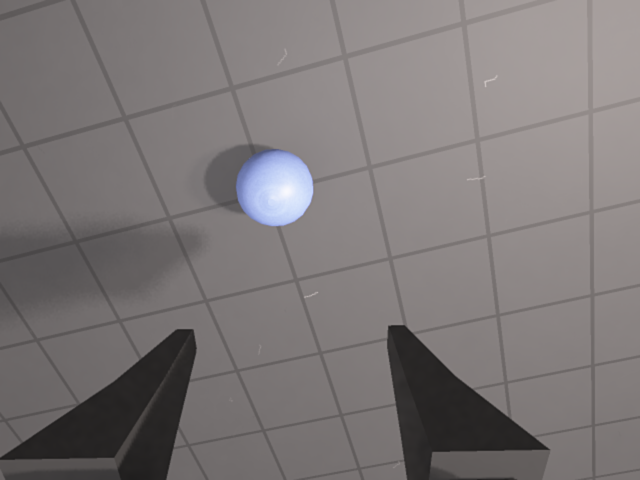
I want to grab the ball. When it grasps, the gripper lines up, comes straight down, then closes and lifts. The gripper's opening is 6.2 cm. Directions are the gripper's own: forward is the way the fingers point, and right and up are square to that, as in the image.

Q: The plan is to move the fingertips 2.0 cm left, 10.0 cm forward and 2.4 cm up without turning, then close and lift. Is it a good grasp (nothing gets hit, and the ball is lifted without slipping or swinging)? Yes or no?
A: Yes

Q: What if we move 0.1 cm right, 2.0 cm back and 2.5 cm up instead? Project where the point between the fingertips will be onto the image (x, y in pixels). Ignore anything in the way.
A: (288, 308)

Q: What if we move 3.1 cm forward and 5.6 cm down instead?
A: (300, 394)

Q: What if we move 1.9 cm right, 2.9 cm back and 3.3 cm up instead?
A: (358, 298)

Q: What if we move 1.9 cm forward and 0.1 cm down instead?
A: (294, 306)
